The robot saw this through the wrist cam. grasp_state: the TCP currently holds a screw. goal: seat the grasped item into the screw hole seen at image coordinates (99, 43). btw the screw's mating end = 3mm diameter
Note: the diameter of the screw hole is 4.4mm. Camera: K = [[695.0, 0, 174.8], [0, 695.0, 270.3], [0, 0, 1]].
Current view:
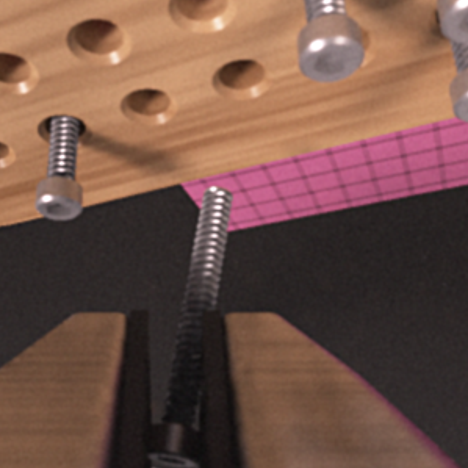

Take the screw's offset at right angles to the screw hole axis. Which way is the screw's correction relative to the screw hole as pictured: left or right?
Left

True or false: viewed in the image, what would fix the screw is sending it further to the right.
False

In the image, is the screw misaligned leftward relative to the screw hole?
No

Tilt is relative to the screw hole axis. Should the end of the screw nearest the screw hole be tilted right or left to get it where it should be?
left

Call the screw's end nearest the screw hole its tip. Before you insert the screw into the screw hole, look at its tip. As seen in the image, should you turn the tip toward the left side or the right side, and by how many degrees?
The left side, 10 degrees

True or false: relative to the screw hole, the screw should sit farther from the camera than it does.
False
